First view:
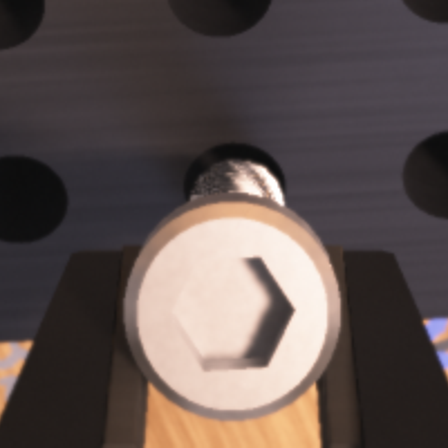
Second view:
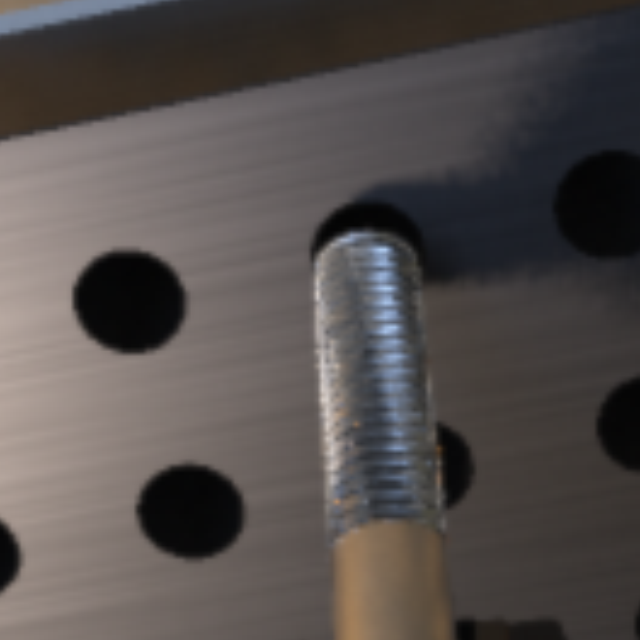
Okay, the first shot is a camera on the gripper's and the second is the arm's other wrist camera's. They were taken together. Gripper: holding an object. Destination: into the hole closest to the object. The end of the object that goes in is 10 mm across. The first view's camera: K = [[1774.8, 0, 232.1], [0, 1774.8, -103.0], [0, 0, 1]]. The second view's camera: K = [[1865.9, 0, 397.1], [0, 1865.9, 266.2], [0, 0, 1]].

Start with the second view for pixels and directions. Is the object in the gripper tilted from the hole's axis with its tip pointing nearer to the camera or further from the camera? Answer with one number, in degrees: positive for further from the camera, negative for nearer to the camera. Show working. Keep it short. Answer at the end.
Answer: If it were straight, the object would be seen about 22° from end-on
It's seen about 46° from end-on
Its tail end leans 46 - 22 = 24° further from the camera, so its tip points nearer to the camera
Final answer: -24
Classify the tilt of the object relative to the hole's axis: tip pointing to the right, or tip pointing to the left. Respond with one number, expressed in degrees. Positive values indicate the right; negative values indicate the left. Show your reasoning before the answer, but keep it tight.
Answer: Tip at (366, 265)
30 mm back along its center line: (386, 527)
If it were straight, that would be at (360, 406)
The difference has a component of 31.5 px to the right
At about 12.37 px/mm, that's 31.5 / 12.37 = 2.5 mm
Its tail end leans asin(2.5 / 30) = 5° that way, so its tip points to the left
Final answer: -5
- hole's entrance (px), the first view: (234, 187)
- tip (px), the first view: (235, 205)
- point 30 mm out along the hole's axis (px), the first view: (235, 358)
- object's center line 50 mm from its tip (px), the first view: (233, 284)
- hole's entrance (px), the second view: (368, 254)
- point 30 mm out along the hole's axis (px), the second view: (362, 391)
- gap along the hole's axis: 3.3 mm
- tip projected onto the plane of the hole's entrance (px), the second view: (366, 252)
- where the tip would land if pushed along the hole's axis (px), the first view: (235, 189)
